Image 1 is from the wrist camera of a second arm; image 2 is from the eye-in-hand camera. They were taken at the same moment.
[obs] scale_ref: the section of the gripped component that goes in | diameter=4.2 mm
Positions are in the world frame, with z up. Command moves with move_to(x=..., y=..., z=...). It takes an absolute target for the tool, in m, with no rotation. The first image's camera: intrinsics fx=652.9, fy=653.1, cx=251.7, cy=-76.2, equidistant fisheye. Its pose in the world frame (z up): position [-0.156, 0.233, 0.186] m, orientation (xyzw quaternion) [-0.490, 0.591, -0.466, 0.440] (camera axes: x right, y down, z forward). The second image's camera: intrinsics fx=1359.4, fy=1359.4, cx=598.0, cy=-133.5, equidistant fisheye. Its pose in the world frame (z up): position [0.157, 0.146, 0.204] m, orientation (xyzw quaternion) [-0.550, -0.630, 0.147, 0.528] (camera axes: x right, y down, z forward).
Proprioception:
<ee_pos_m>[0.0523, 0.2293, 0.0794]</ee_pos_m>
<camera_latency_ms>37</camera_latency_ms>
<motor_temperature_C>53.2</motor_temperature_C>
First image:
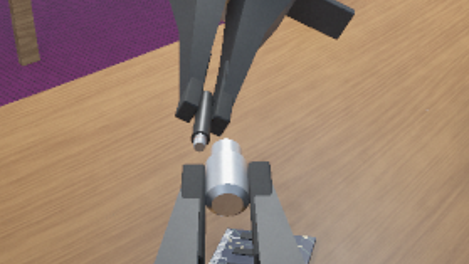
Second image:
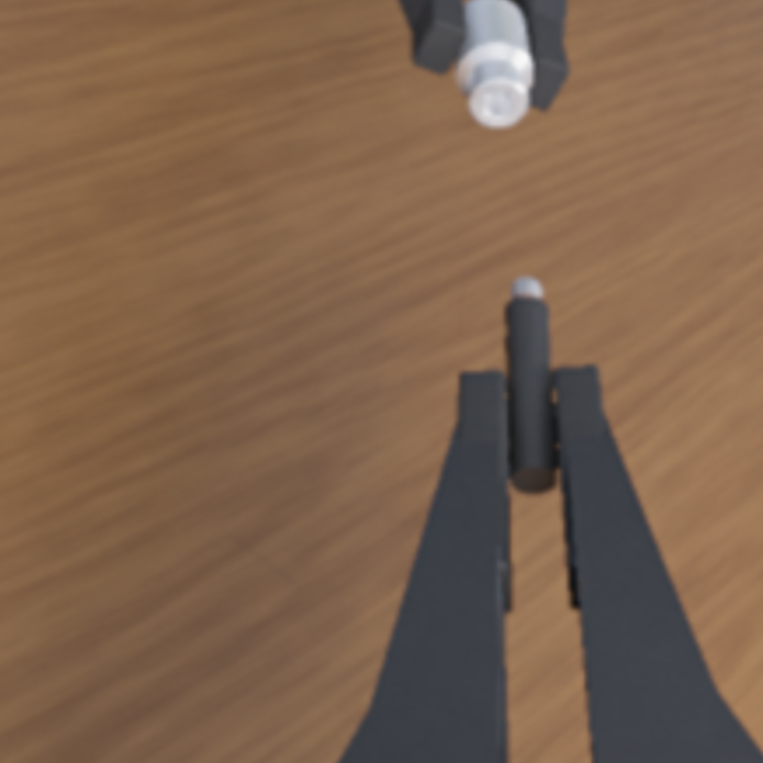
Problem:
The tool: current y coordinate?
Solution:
0.2293

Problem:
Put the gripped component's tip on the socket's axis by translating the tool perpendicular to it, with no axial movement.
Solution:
move_to(x=0.0497, y=0.2200, z=0.0935)
